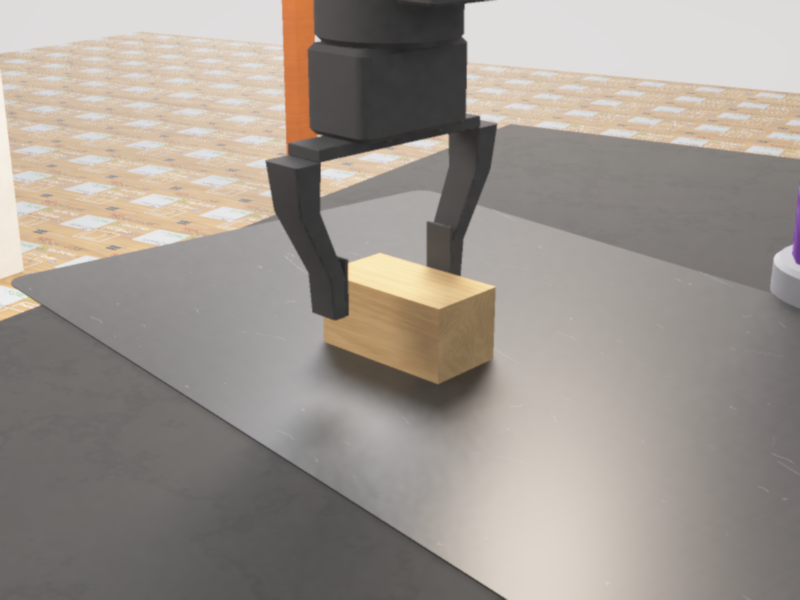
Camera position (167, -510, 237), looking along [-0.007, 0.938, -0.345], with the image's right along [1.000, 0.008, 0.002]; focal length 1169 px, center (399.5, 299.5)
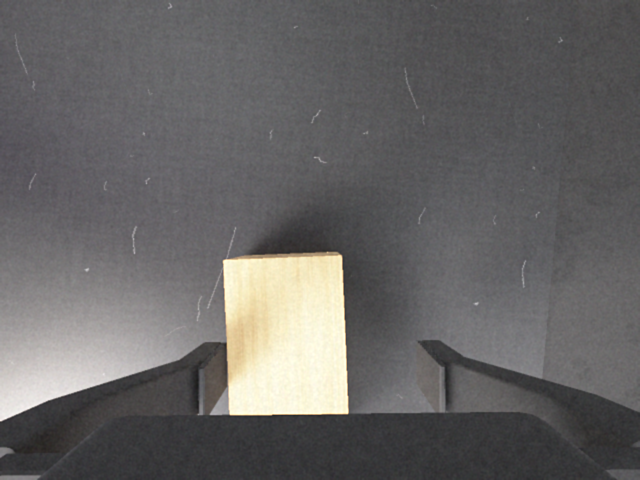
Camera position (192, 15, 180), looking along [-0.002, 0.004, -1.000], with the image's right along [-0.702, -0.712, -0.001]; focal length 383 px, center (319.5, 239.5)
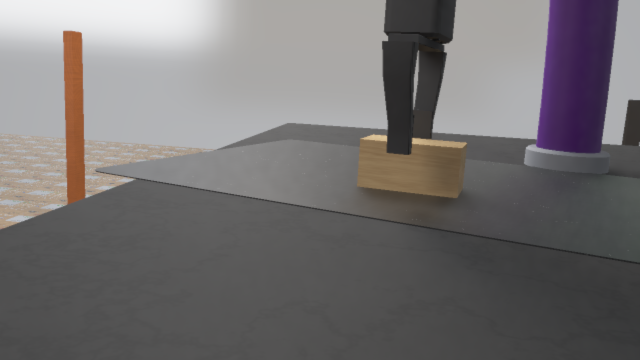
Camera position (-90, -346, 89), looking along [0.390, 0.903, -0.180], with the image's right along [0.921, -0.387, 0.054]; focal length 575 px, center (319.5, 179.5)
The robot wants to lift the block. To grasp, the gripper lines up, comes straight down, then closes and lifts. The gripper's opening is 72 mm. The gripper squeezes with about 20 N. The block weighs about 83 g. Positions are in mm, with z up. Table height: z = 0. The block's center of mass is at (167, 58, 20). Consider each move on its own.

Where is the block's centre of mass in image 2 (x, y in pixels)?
(291, 351)

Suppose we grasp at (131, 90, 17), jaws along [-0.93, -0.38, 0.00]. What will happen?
It slips out as the fingers close.

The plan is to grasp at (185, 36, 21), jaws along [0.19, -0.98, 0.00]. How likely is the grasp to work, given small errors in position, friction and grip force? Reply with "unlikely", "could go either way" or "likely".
unlikely

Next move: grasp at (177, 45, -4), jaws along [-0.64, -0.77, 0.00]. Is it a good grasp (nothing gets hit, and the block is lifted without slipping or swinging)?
No

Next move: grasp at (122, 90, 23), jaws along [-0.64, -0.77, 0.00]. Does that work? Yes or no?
No

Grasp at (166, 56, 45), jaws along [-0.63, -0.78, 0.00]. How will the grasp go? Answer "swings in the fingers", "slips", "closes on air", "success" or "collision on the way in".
closes on air

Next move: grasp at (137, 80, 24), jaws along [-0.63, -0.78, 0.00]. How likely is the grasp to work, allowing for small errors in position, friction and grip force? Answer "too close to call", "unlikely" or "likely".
likely

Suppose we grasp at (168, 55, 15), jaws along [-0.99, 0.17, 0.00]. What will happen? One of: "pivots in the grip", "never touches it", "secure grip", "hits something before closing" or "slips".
hits something before closing
